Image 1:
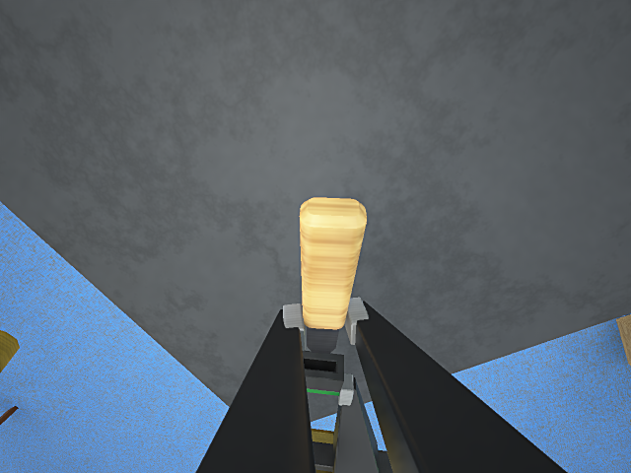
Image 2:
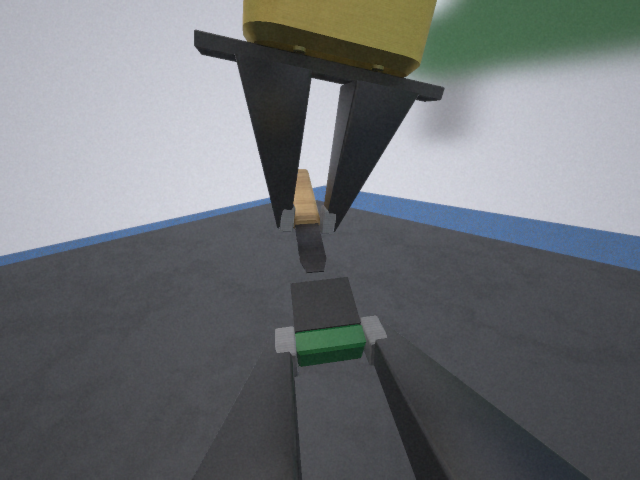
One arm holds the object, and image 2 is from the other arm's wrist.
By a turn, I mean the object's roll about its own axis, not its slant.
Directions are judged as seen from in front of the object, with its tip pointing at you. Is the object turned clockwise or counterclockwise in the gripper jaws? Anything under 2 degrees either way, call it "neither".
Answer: Counterclockwise
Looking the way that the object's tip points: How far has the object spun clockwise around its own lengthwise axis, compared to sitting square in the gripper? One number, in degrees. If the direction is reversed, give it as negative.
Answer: 10
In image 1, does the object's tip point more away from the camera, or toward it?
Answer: Away
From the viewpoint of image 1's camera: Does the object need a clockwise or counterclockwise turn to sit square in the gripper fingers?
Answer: Counterclockwise
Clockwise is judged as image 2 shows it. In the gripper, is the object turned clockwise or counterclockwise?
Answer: Counterclockwise
